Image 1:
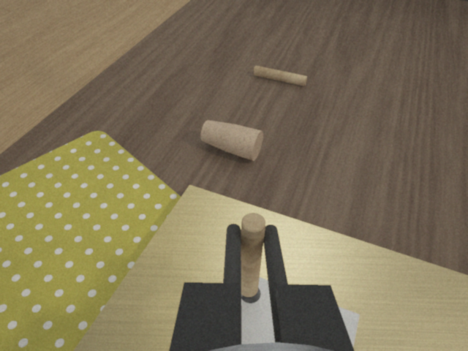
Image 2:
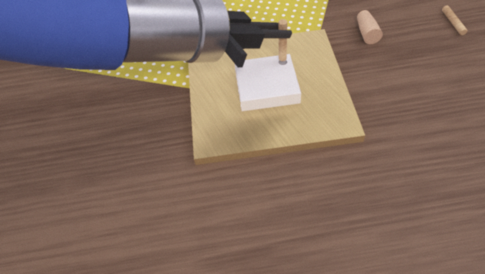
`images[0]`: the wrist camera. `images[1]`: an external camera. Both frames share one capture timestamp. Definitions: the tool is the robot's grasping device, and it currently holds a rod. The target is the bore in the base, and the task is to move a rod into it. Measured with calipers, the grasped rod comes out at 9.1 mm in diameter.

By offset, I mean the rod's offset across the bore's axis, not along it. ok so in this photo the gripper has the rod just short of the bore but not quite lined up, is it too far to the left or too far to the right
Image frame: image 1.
too far to the left

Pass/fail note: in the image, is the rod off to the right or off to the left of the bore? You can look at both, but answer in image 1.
Off to the left
